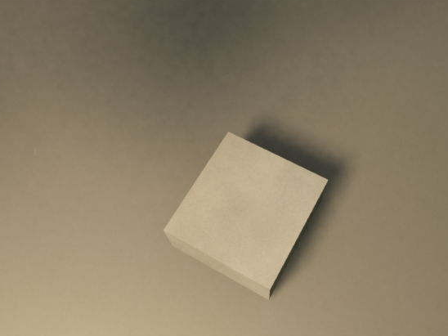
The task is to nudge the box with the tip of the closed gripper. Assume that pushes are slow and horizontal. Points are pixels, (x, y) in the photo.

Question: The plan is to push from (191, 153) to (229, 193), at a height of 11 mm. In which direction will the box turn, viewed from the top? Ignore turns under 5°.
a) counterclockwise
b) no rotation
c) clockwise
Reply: b
